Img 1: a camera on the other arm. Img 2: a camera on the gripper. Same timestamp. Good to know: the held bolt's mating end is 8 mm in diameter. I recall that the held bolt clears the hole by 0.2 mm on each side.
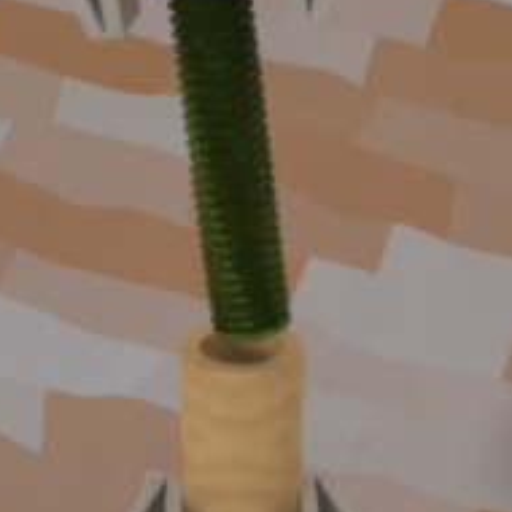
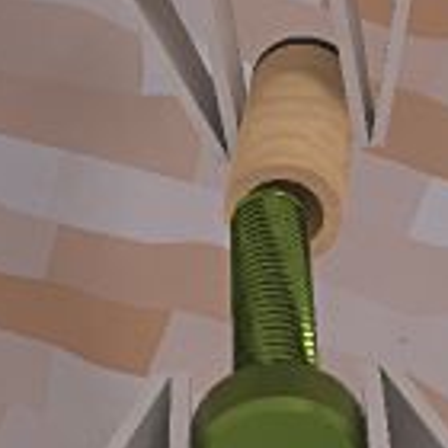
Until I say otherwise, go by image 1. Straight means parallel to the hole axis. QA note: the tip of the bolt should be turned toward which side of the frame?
Left
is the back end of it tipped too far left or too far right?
left
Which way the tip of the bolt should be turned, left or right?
It should be turned to the left.
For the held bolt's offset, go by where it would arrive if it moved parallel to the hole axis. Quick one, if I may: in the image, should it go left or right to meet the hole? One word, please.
left
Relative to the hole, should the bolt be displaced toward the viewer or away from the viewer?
Away from the viewer
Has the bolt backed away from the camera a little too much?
No
